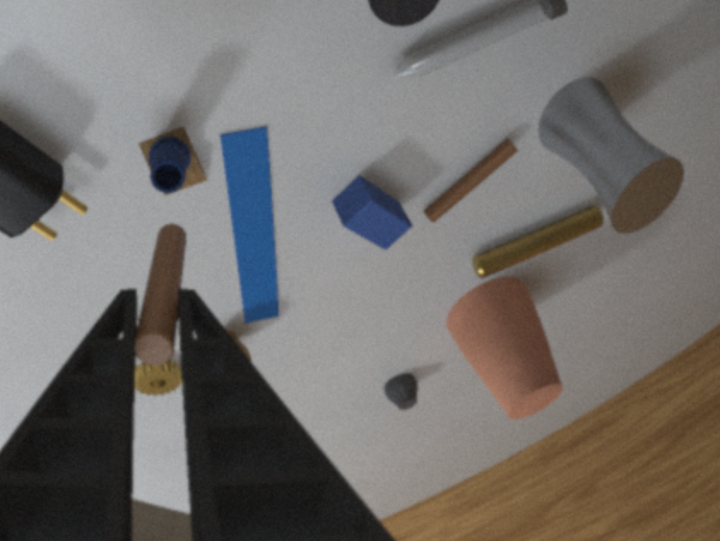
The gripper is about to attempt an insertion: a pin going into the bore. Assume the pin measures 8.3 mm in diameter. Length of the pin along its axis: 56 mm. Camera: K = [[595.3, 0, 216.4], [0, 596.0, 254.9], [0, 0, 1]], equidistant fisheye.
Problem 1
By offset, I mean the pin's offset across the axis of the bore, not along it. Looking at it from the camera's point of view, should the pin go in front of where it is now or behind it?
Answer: front
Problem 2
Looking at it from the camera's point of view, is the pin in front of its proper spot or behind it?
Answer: behind
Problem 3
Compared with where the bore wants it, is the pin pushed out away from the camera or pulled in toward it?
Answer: Pushed out
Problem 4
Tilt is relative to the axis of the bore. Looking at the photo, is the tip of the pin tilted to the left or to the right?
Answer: To the right.
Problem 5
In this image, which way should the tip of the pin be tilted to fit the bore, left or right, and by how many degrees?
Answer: Left, 3 degrees
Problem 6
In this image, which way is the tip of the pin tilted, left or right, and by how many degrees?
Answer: Right, 3 degrees
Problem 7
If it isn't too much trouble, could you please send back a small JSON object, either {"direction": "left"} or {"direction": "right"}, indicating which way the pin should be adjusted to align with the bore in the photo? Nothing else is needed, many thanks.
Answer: {"direction": "left"}
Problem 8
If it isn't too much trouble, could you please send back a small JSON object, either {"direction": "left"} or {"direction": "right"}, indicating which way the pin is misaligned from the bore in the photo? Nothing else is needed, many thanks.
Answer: {"direction": "right"}
